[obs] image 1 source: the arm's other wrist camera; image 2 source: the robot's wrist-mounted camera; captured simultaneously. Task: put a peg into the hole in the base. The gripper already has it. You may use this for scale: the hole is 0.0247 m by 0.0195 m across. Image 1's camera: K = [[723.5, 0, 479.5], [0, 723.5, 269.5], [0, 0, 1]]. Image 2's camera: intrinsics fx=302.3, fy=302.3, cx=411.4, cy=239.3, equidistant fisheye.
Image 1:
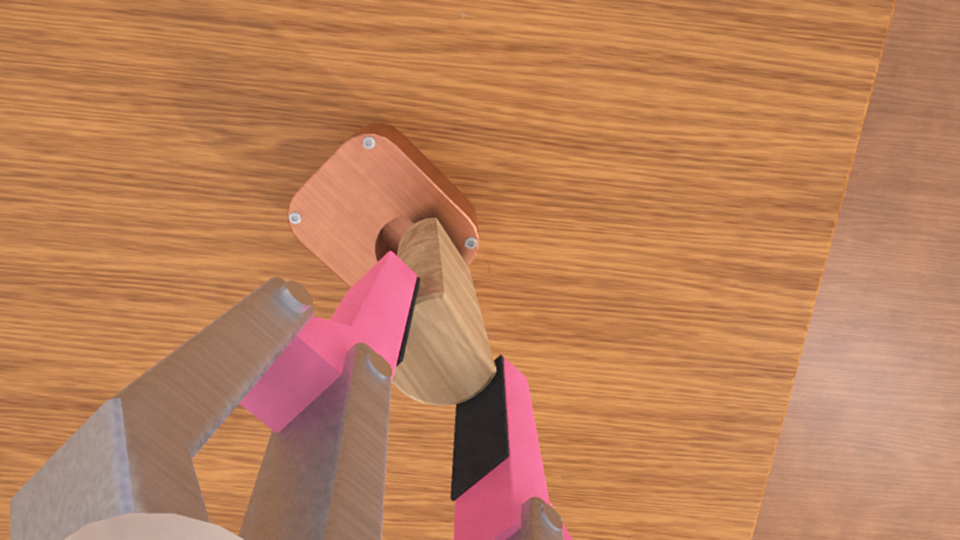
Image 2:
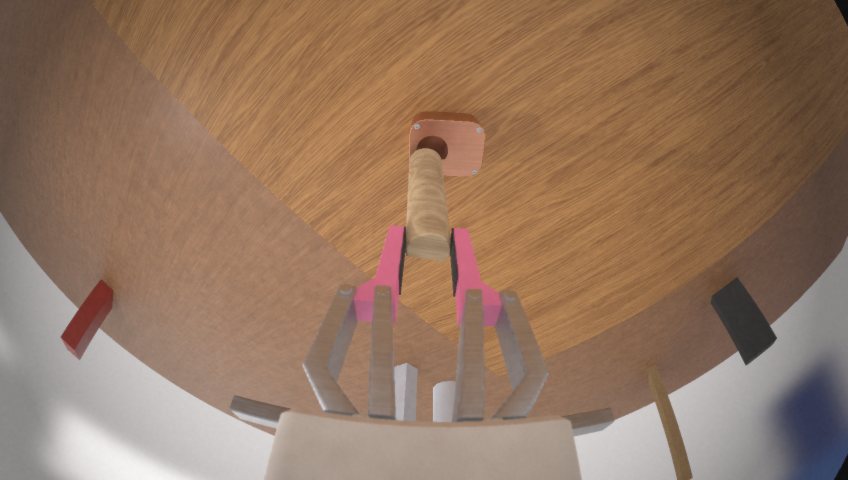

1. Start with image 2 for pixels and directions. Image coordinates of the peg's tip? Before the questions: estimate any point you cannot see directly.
[425, 162]
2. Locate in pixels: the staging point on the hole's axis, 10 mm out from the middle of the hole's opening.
[432, 155]
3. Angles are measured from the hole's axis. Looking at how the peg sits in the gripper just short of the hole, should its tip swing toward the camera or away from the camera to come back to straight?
Its tip should swing 6° away from the camera.
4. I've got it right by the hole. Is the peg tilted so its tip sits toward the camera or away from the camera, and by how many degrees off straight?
Tip toward the camera, 6°
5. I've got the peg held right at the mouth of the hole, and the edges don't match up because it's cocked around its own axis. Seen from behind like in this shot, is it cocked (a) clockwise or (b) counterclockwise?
a
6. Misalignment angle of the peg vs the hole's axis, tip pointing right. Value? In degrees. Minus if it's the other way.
-1
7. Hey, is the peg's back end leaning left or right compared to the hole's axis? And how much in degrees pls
right, 1°
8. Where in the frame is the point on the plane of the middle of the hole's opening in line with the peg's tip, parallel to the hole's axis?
[425, 158]
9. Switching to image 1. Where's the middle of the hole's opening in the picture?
[411, 250]
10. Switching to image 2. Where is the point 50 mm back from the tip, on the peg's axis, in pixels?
[426, 201]
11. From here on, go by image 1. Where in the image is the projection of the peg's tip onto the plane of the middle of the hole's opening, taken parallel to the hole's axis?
[435, 247]
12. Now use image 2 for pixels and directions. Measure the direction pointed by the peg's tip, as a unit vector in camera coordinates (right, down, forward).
[0.02, -0.69, 0.72]
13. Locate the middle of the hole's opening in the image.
[432, 150]
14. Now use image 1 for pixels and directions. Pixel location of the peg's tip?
[434, 254]
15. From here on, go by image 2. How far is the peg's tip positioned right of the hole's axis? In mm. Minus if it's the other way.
-5.5
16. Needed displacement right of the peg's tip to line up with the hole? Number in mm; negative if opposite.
5.5
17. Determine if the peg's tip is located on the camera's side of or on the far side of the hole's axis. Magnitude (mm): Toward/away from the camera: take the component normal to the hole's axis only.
far side, 6.3 mm
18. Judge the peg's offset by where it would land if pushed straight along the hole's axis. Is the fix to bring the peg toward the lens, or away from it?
Toward the lens, 6.3 mm.
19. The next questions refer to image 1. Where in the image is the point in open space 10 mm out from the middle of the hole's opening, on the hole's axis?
[409, 259]
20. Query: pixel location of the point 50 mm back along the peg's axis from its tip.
[438, 294]
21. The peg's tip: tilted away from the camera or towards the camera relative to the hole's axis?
away
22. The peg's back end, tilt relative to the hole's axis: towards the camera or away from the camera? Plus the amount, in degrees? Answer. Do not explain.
towards, 6°
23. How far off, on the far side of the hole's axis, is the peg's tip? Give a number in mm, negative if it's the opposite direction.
-2.6
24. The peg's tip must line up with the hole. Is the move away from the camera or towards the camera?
away
